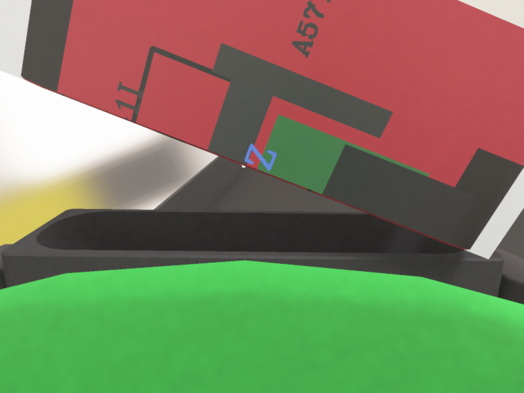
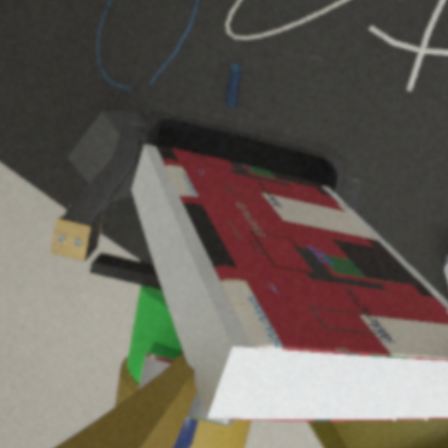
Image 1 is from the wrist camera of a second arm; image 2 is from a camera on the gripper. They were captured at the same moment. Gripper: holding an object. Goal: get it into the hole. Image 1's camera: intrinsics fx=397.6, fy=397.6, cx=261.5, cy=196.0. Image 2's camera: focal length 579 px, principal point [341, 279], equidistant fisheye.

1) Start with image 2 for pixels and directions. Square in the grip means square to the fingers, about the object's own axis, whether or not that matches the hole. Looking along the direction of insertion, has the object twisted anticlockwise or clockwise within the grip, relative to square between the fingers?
clockwise
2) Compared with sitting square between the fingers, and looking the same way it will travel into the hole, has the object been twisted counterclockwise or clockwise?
clockwise
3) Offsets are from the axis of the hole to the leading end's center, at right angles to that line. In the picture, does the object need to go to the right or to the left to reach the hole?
It needs to go to the right.
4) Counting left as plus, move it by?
-1.9 mm
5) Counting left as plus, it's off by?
1.9 mm
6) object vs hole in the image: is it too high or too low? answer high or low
low
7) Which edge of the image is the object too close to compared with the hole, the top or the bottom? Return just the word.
bottom
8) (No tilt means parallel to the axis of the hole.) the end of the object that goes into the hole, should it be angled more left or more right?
right
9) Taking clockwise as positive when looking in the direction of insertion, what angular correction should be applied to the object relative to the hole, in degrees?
-4°
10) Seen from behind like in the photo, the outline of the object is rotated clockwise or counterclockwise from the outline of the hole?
clockwise
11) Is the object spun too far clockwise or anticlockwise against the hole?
clockwise
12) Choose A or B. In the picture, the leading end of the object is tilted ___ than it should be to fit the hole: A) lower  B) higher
B
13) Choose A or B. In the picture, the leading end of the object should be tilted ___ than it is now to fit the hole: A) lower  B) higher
A
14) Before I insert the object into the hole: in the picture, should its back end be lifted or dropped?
Lifted
